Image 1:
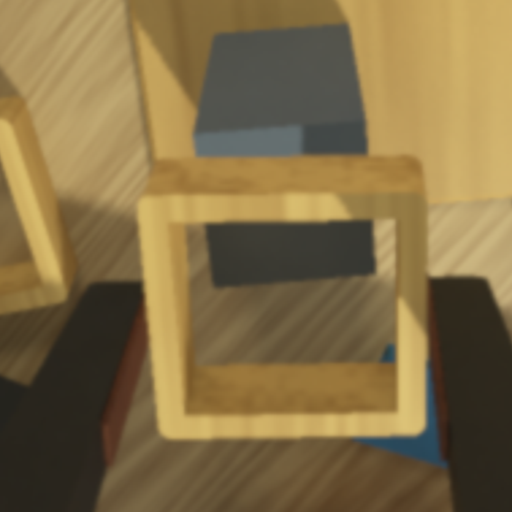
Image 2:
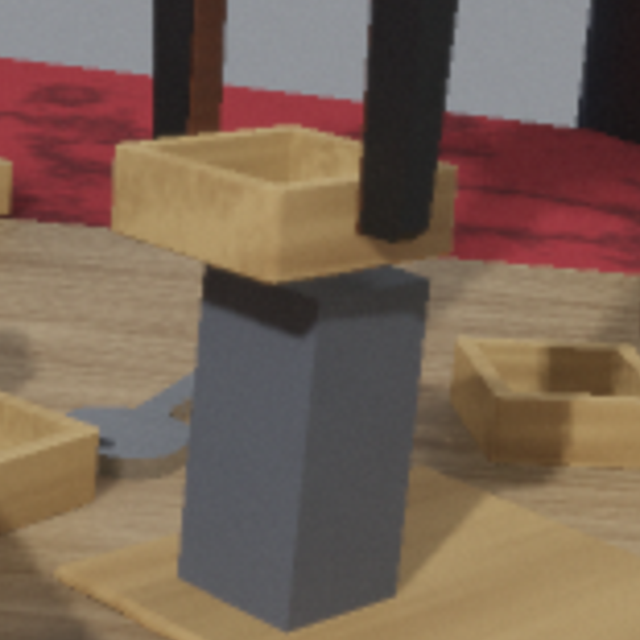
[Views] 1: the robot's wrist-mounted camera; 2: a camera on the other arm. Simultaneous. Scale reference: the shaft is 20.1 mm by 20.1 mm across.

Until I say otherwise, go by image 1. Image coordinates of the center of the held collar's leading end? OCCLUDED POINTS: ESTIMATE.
(292, 275)
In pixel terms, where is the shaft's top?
(287, 206)
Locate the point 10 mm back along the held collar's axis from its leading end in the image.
(288, 317)
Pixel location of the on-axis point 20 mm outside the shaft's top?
(287, 284)
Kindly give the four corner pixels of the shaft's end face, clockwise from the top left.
(192, 134), (366, 120), (377, 274), (212, 288)
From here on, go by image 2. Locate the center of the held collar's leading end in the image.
(280, 242)
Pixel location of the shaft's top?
(317, 268)
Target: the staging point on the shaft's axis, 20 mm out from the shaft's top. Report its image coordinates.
(333, 113)
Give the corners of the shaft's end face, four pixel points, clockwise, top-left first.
(204, 258), (316, 239), (430, 278), (319, 300)
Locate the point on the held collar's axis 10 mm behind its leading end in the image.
(285, 163)
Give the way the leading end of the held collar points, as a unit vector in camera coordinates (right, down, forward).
[-0.05, 0.98, 0.19]
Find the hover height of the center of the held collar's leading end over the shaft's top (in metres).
0.0042
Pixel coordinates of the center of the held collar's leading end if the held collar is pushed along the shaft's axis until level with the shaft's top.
(277, 275)
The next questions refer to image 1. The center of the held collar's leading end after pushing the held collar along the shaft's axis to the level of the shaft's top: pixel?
(292, 259)
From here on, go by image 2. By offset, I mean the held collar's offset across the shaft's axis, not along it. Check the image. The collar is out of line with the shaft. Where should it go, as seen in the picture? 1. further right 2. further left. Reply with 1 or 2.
1
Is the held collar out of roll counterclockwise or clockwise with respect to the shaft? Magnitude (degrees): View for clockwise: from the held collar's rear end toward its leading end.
3° clockwise
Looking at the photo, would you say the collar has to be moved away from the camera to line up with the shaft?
Yes
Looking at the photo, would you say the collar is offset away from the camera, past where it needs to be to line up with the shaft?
No
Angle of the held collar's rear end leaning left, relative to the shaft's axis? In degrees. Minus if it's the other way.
2
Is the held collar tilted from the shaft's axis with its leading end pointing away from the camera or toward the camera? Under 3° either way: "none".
none
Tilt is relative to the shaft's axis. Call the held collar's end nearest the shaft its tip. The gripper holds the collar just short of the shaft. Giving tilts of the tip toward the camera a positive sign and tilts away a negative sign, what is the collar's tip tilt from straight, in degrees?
+2°
